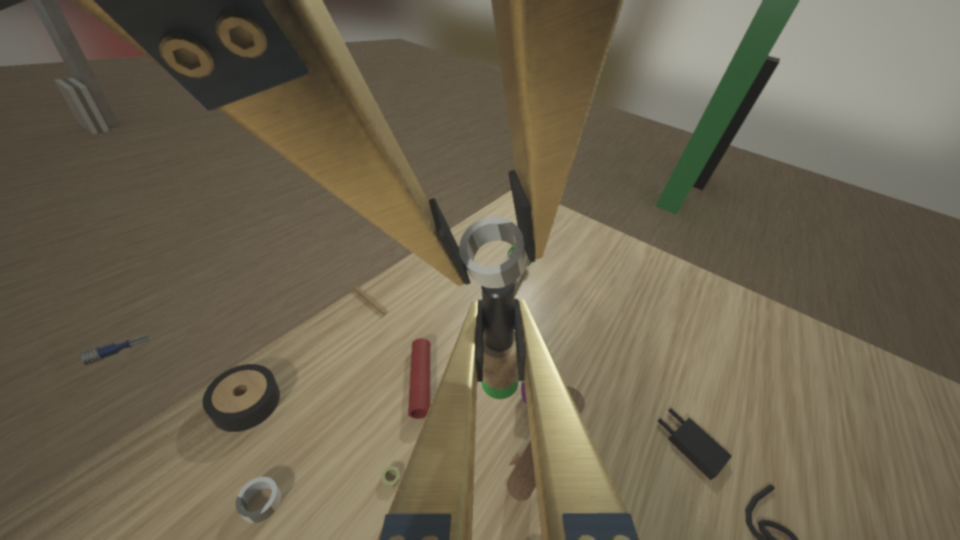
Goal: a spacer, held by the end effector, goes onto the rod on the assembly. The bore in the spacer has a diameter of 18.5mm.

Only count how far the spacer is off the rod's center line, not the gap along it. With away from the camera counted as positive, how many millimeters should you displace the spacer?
1.7 mm
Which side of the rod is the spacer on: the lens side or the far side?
the lens side
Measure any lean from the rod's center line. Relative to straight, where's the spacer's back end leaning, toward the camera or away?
It's leaning toward the camera.
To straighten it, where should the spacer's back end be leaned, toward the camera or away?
It should be leaned away from the camera.
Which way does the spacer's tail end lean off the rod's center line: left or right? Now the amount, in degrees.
left, 8 degrees
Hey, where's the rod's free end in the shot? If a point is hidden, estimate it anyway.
(497, 283)
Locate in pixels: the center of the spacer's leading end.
(496, 260)
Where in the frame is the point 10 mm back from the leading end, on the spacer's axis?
(492, 248)
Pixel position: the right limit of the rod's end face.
(512, 283)
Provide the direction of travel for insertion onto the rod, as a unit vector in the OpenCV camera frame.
[0.05, 0.74, 0.67]
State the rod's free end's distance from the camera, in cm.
16.0 cm
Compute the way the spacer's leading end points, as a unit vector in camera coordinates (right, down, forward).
[0.18, 0.41, 0.89]
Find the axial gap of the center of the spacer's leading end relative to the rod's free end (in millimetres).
14.9 mm
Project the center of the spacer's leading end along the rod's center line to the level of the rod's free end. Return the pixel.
(496, 286)
